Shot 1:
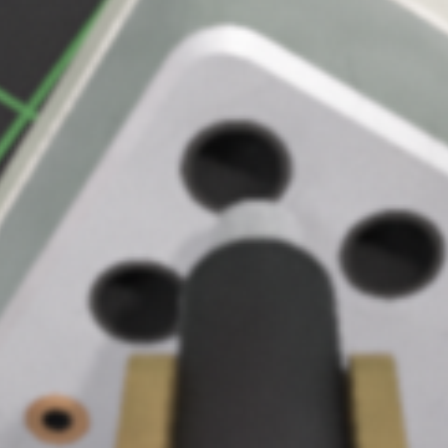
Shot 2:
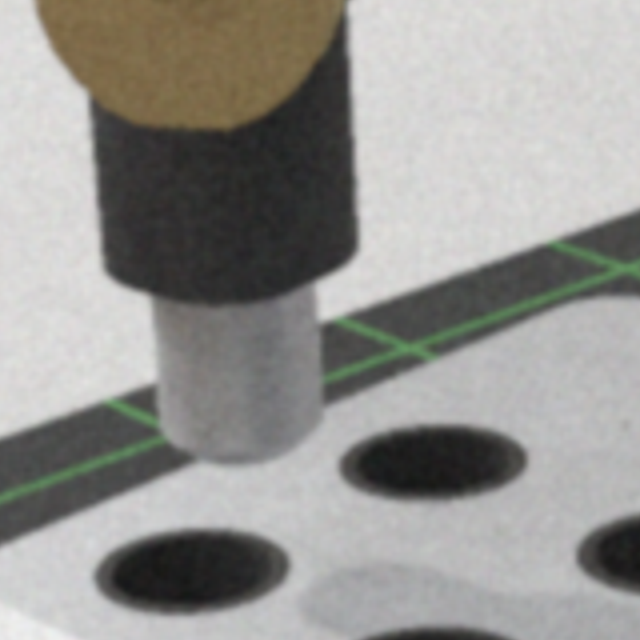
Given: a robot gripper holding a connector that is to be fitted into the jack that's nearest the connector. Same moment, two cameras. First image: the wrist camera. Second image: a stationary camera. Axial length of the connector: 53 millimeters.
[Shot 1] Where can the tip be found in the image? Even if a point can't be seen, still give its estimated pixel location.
[256, 234]
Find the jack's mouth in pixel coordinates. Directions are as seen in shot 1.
[236, 169]
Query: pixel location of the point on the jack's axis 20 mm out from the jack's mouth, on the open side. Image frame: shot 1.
[236, 260]
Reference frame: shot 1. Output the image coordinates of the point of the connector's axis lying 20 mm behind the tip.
[258, 334]
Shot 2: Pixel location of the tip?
[243, 442]
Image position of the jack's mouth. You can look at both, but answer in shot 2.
[191, 570]
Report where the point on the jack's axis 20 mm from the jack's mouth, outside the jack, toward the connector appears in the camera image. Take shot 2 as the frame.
[171, 304]
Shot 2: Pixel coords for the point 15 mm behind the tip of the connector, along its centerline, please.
[229, 238]
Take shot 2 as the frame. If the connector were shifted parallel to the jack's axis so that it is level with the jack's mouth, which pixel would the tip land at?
[251, 559]
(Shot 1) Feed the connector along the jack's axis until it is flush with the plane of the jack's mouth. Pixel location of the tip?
[255, 195]
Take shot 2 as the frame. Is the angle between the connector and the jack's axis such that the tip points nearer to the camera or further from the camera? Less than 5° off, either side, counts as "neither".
neither
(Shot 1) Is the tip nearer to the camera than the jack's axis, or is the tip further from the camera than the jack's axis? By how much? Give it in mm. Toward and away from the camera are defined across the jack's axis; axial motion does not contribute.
Further, 3.7 mm
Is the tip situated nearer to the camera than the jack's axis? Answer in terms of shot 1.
No
